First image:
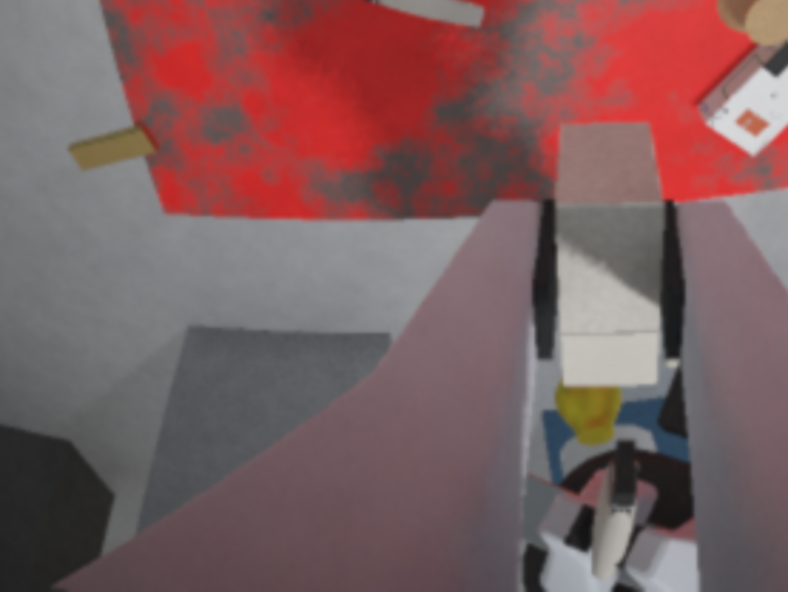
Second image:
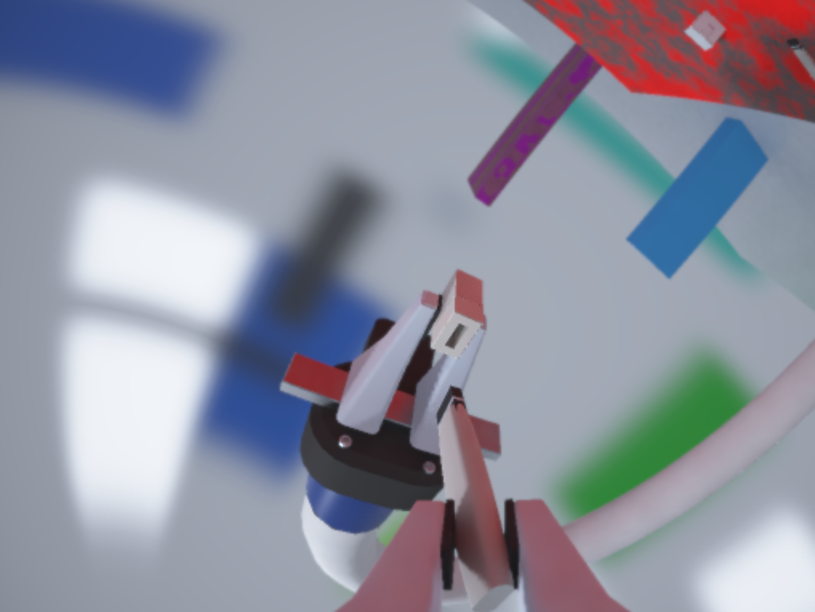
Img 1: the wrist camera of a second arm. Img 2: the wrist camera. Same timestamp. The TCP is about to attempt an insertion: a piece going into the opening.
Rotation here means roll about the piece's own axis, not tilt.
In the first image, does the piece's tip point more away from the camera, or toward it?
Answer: Toward
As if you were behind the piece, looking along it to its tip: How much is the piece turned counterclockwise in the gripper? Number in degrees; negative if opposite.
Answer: -25.6
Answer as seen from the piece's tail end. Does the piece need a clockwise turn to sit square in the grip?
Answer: No
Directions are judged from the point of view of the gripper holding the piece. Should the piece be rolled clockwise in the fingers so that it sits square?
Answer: No
